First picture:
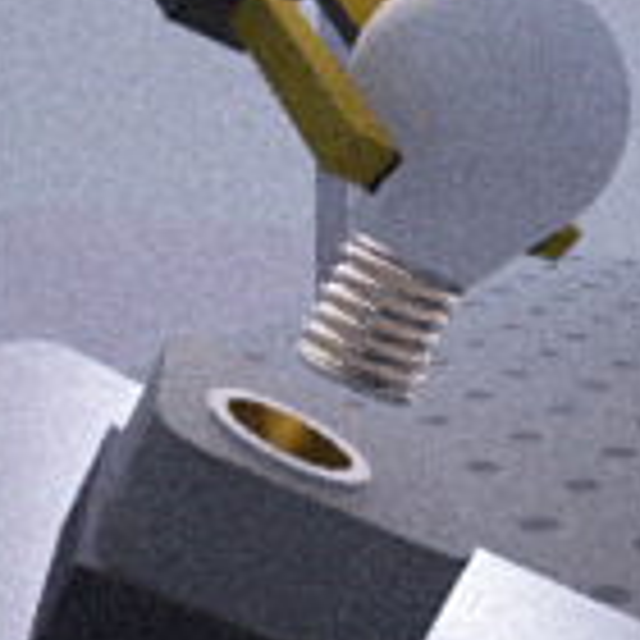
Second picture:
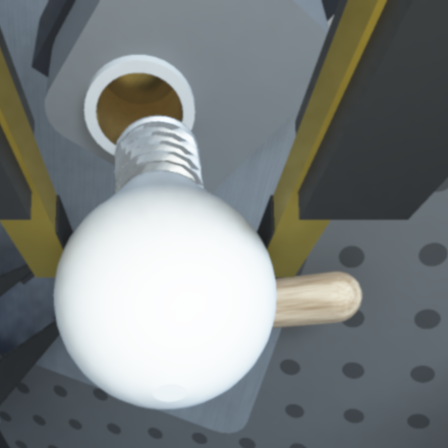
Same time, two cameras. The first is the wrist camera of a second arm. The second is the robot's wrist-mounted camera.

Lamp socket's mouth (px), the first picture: [289, 433]
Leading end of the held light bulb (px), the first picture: [349, 378]
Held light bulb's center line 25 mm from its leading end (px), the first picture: [408, 262]
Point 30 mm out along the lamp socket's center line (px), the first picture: [360, 297]
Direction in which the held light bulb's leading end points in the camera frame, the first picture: [-0.45, 0.89, 0.01]
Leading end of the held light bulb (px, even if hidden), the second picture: [157, 152]
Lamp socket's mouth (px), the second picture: [139, 115]
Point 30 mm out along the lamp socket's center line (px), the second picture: [138, 181]
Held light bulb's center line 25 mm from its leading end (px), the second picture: [160, 208]
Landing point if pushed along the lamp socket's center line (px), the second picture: [156, 121]
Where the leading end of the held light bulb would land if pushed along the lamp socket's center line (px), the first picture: [315, 443]
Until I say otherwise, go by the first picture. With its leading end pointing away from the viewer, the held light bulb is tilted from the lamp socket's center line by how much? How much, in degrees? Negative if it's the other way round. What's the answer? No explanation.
-3
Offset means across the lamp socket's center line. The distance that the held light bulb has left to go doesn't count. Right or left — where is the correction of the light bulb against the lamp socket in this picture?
Left
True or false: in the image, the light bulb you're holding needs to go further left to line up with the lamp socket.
True
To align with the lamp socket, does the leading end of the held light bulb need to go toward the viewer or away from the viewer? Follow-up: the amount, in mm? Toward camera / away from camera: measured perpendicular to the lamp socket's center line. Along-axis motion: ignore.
2.5 mm toward
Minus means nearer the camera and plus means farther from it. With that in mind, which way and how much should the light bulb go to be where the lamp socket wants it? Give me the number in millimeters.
-2.5 mm
